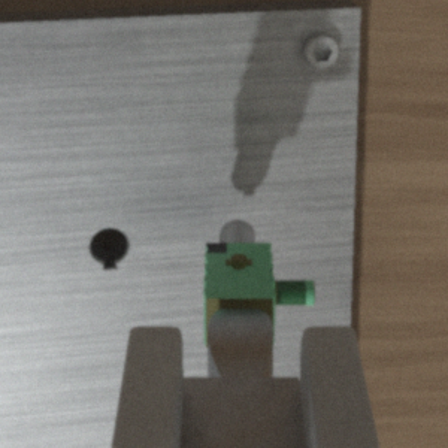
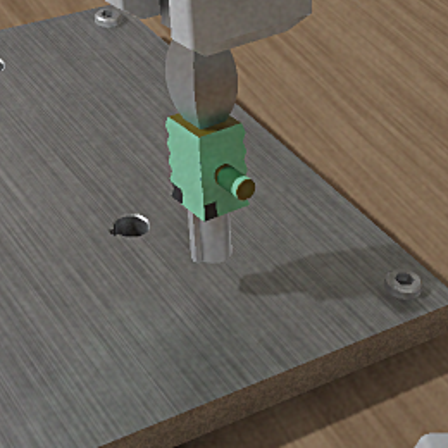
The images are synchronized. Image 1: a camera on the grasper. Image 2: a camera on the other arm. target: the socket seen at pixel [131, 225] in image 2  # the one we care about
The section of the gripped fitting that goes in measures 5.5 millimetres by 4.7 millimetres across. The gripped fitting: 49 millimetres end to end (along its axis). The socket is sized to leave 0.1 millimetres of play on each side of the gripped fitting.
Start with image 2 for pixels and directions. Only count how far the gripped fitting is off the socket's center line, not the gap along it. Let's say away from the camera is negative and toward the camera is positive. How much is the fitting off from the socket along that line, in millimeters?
+12.2 mm
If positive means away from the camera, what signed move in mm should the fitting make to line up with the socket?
+12.2 mm
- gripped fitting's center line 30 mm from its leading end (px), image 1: [241, 382]
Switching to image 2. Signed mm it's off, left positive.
-11.7 mm
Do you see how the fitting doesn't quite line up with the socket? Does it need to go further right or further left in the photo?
It needs to go further left.
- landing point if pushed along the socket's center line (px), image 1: [230, 216]
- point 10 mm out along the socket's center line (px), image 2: [133, 167]
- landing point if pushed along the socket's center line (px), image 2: [211, 286]
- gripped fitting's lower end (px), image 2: [214, 253]
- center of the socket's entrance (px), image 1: [109, 246]
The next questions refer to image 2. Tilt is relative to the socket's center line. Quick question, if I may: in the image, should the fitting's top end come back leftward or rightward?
It should come back 7° rightward.
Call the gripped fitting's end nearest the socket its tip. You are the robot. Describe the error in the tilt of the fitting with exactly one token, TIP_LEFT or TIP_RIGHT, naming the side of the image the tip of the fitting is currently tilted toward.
TIP_RIGHT
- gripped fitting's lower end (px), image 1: [237, 234]
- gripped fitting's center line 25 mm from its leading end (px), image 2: [201, 82]
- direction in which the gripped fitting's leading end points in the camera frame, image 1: [0.00, -0.29, 0.96]
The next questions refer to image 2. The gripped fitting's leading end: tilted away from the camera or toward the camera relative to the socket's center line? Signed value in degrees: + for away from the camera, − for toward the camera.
-6
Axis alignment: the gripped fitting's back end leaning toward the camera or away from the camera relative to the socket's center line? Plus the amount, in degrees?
away, 6 degrees
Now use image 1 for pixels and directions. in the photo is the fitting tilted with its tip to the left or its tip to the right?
right
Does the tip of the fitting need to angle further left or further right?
Further left
